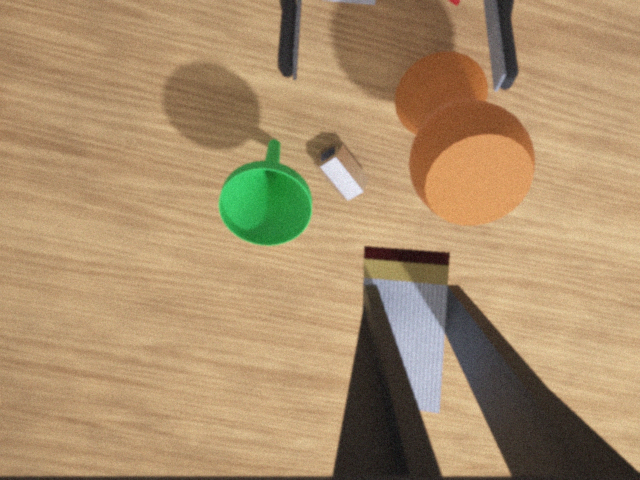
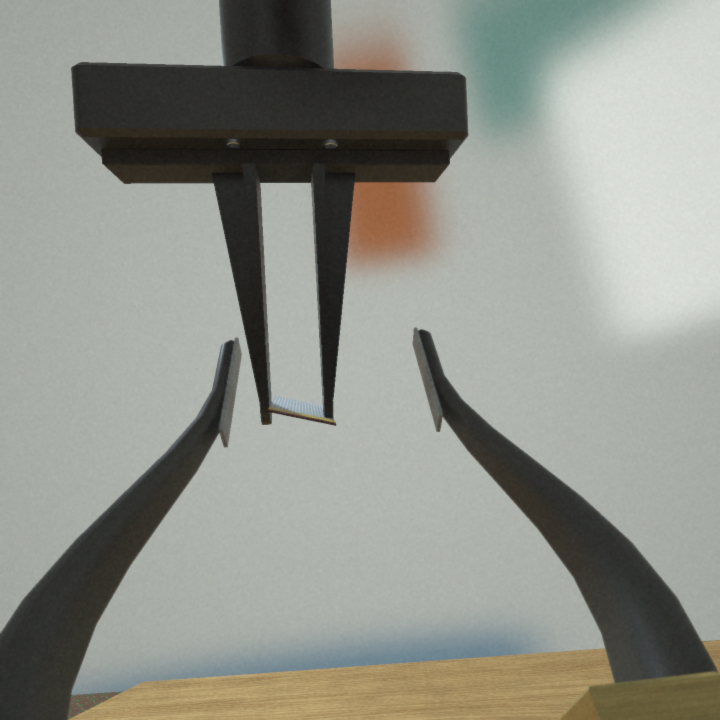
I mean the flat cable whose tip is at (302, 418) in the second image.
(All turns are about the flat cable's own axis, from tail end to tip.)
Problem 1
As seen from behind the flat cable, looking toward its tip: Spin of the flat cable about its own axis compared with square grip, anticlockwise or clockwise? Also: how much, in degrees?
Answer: Anticlockwise, 16 degrees

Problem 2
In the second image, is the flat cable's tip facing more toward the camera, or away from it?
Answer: Toward
